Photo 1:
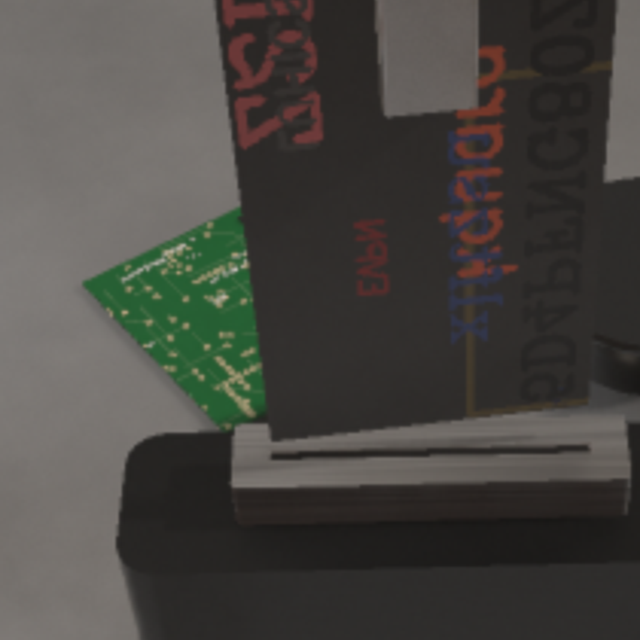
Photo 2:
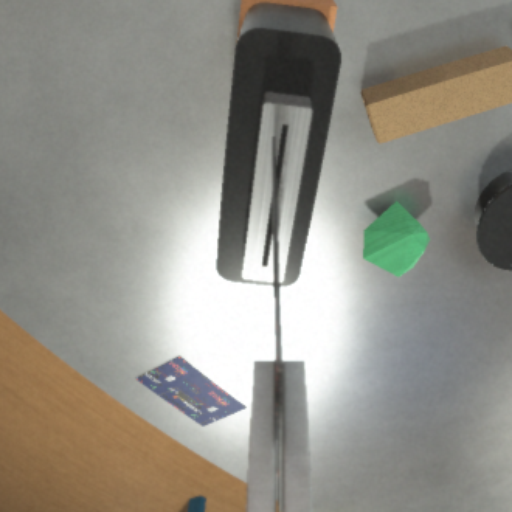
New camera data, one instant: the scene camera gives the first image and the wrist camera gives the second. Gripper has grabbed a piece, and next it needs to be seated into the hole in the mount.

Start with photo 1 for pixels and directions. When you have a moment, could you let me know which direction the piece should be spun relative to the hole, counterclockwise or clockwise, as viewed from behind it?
Clockwise
